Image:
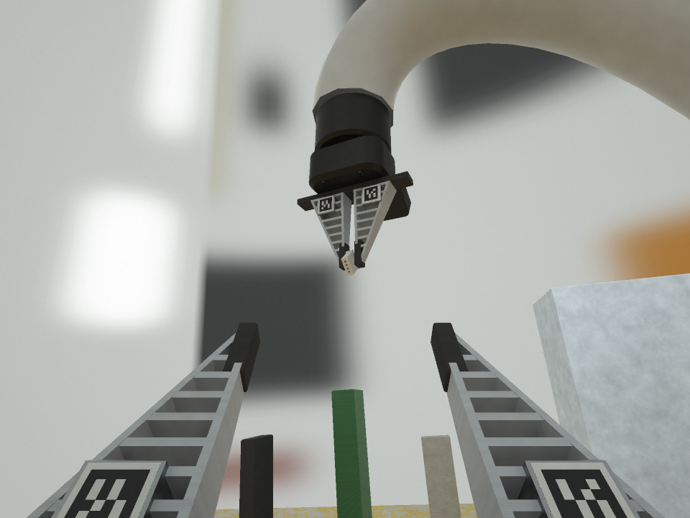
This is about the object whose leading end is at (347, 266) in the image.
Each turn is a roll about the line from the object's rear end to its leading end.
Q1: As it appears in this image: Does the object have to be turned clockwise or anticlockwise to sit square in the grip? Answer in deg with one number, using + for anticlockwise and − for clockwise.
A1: -6
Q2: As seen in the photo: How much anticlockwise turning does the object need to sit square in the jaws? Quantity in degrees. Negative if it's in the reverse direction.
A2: -6
